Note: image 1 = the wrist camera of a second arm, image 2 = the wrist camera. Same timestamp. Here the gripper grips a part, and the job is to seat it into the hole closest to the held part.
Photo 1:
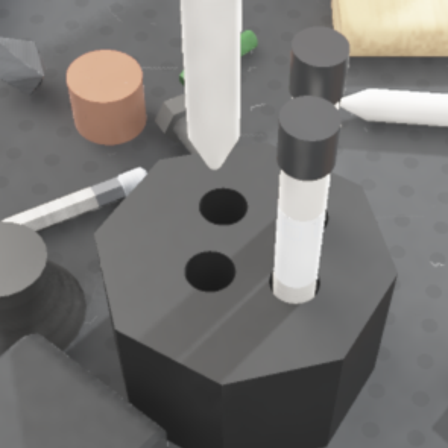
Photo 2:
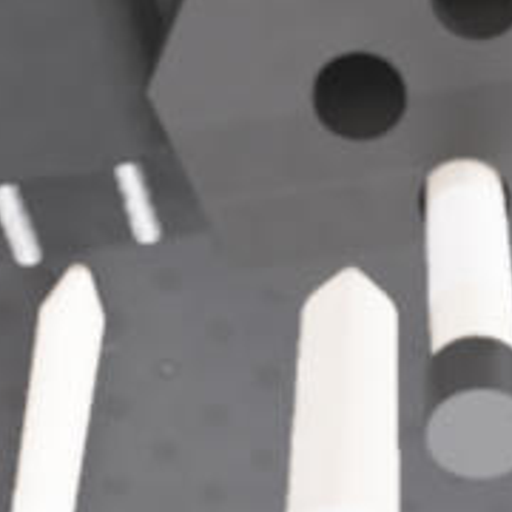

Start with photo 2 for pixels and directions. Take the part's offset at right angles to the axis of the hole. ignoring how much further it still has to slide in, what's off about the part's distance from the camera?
it's too far

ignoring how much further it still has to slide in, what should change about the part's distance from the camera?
make it closer

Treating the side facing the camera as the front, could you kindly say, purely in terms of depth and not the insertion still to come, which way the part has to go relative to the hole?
Toward the front
